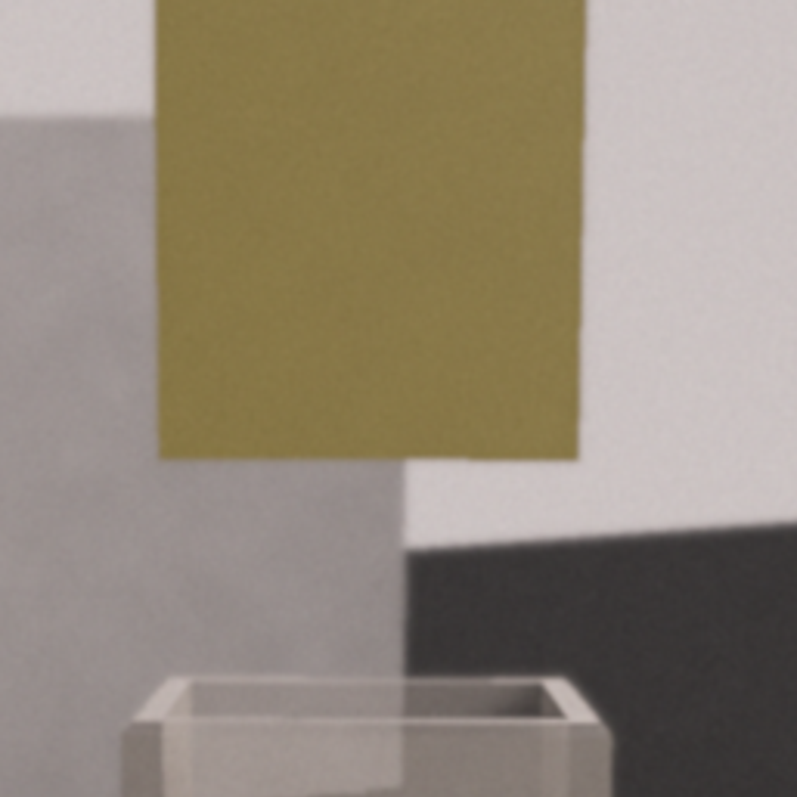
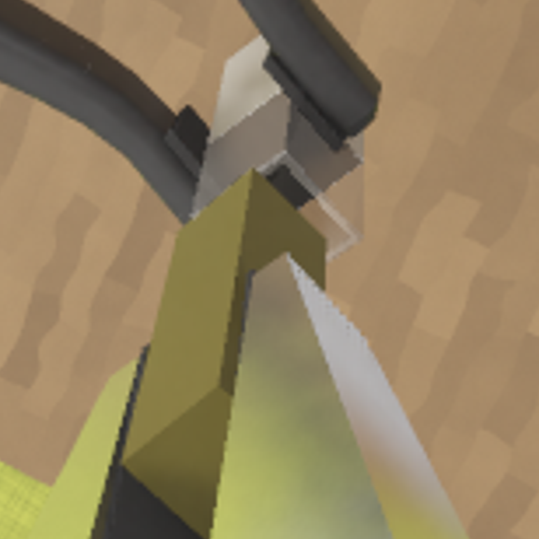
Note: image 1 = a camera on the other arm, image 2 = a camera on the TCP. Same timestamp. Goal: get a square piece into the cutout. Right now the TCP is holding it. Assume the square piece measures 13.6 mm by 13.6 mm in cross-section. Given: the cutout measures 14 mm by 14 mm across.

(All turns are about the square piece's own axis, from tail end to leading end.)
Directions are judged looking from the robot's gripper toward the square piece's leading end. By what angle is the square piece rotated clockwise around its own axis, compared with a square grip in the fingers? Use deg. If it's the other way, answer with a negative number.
-4

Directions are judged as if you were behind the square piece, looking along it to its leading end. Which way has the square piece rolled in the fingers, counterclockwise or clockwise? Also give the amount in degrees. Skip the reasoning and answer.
counterclockwise, 4 degrees

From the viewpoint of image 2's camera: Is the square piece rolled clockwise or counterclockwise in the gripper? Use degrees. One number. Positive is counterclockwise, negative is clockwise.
4

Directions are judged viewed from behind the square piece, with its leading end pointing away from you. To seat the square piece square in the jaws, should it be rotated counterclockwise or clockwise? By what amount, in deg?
clockwise, 4 degrees
